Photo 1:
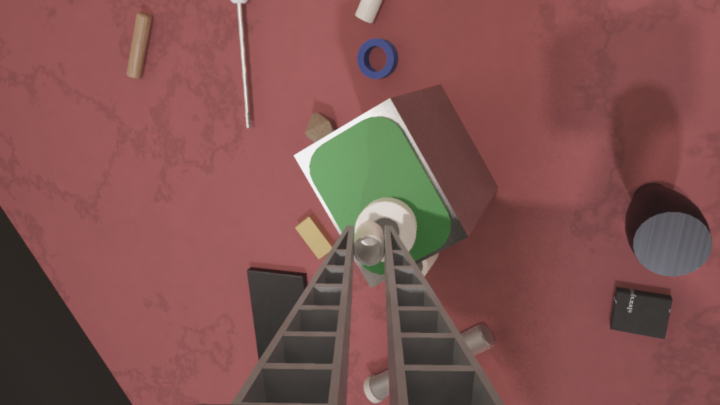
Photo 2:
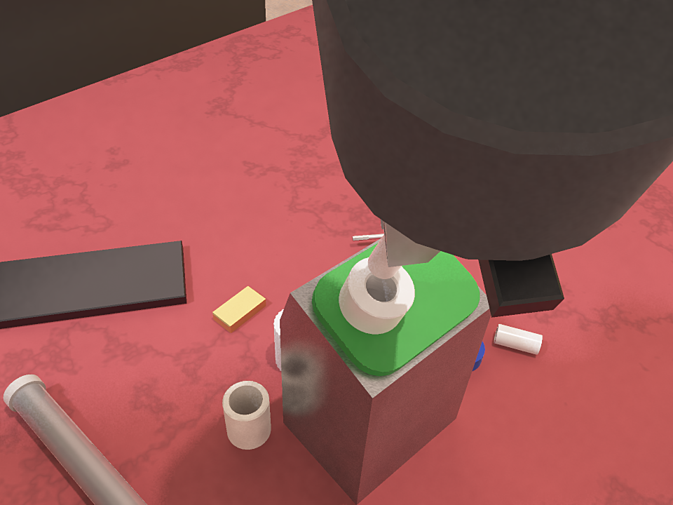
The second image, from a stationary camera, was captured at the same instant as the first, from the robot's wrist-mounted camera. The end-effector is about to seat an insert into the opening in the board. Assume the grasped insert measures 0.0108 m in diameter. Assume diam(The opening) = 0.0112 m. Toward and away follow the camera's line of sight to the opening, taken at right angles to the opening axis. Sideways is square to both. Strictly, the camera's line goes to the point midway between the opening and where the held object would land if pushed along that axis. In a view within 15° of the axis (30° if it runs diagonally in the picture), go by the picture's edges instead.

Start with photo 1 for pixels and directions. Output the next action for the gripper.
Tilt the insert's tail end 6° left and 2° up in the image, pivoting on its tip. Shift the insert 5.6 mm right. Then guide it straight in.
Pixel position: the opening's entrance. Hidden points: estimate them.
(385, 232)
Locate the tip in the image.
(369, 235)
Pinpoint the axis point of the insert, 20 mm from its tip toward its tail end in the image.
(369, 248)
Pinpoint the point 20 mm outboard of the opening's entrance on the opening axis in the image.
(380, 242)
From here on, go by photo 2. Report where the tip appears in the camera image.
(382, 264)
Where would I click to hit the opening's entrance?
(382, 286)
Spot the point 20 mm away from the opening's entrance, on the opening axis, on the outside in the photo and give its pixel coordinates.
(400, 257)
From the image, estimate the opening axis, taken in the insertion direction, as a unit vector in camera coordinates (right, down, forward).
[-0.24, 0.51, 0.83]
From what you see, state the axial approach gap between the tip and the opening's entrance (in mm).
5.3 mm
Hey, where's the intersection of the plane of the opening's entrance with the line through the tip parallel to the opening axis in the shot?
(378, 272)
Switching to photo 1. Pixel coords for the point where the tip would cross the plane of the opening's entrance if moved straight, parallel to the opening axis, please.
(370, 232)
